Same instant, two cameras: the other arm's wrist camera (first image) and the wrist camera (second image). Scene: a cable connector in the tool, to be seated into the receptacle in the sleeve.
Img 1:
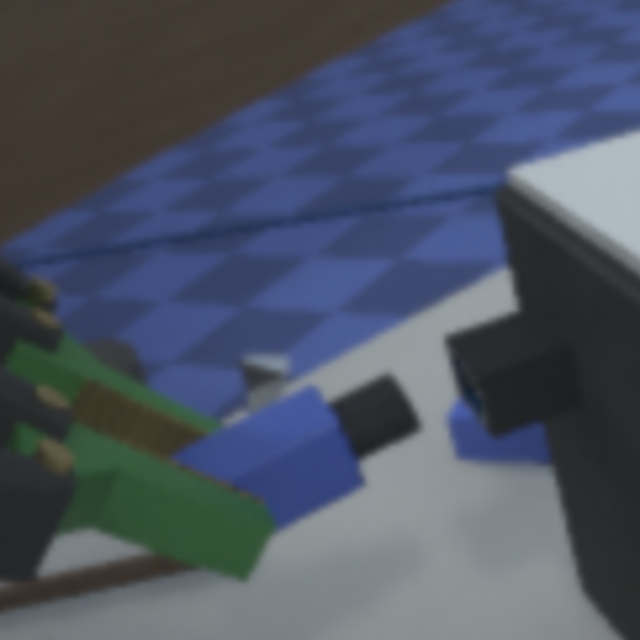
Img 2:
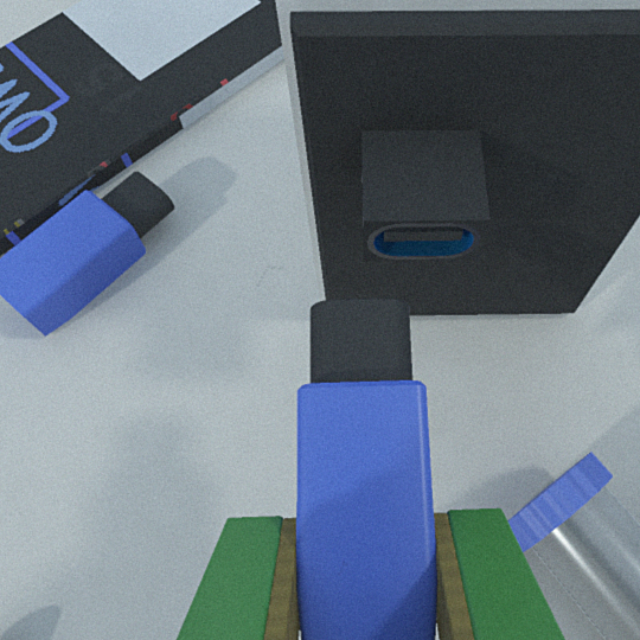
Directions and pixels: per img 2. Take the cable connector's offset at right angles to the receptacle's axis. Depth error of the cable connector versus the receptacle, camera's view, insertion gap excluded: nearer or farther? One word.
farther

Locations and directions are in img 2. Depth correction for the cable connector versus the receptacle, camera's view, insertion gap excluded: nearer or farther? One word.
nearer

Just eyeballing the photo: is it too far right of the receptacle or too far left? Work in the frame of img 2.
It's too far left.

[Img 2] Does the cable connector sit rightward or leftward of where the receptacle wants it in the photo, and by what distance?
Leftward, 8 mm

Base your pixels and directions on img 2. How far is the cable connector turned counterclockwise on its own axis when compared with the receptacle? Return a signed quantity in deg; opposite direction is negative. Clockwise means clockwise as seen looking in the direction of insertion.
0.0

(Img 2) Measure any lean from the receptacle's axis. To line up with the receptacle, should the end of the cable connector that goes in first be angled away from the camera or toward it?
away

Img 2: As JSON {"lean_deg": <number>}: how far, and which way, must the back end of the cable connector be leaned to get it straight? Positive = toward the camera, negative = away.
{"lean_deg": 7.7}
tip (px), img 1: (405, 399)
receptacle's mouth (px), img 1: (467, 386)
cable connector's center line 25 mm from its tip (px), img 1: (251, 478)
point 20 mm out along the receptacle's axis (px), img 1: (332, 435)
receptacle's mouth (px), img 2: (423, 241)
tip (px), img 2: (359, 306)
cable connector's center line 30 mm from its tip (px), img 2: (366, 567)
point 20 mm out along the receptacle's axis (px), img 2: (432, 395)
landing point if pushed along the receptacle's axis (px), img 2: (359, 254)
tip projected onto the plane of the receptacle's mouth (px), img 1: (453, 382)

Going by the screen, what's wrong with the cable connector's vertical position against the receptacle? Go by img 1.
It's high

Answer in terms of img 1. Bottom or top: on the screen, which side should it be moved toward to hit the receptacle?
bottom
